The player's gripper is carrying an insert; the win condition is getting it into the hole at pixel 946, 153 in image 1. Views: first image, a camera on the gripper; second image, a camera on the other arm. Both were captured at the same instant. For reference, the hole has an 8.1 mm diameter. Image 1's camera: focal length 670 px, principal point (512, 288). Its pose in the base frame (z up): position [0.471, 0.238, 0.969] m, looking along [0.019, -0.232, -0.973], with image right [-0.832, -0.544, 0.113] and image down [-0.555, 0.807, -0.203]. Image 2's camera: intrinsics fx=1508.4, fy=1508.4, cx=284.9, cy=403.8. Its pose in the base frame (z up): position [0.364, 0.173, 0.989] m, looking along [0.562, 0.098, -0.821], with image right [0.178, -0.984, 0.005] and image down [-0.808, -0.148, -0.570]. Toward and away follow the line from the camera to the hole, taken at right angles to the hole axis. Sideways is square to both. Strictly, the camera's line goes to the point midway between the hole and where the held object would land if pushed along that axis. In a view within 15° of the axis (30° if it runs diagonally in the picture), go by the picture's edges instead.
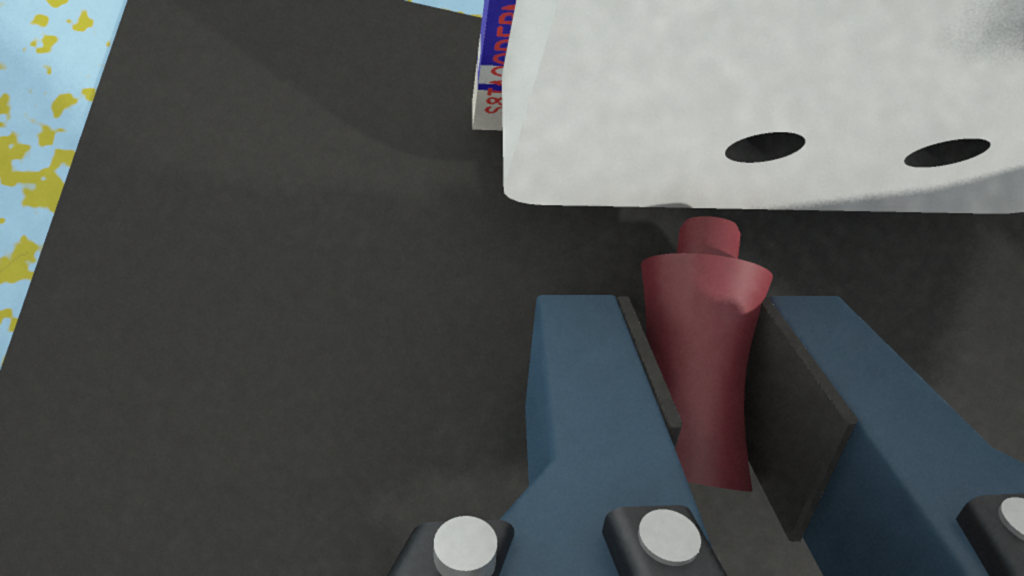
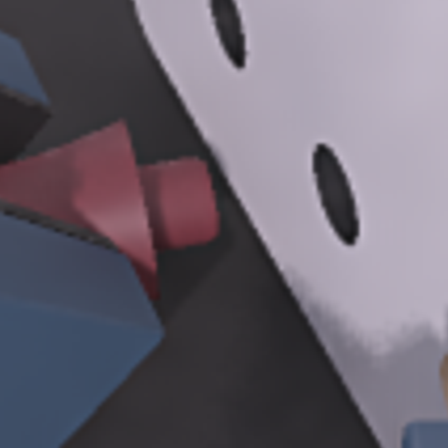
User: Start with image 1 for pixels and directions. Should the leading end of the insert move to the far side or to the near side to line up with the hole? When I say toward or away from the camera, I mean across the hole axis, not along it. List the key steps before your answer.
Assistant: Image 1: tip at (710, 225), hole at (946, 153)
Image 2: tip at (210, 197), hole at (335, 194)
Let g be the gap along the axis, d the offset away from image 1's camera, and s the offset to the right in image 1
s ≈ -26.5 mm
In image 1 it looks 3.0 mm out along the axis: 0.95 g + 0.32 d + 0.05 s = 3.0
In image 2 it looks -3.3 mm across the axis (down is positive): 0.95 d + 0.31 s = -3.3
Solving: g = 2.8 mm, d = 5.2 mm
Answer: Near side

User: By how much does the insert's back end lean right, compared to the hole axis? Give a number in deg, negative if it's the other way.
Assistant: -10
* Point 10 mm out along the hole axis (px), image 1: (960, 241)
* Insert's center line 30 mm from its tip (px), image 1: (684, 453)
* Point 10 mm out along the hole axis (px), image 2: (212, 235)
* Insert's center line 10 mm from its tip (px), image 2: (102, 218)
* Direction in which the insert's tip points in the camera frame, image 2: [0.97, -0.21, 0.11]
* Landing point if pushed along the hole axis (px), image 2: (238, 188)
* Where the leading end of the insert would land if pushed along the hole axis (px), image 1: (708, 204)

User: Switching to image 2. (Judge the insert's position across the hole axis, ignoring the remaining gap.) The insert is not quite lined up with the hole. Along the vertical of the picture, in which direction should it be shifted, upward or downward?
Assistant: Downward

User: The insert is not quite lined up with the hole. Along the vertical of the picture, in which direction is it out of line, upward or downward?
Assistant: Upward
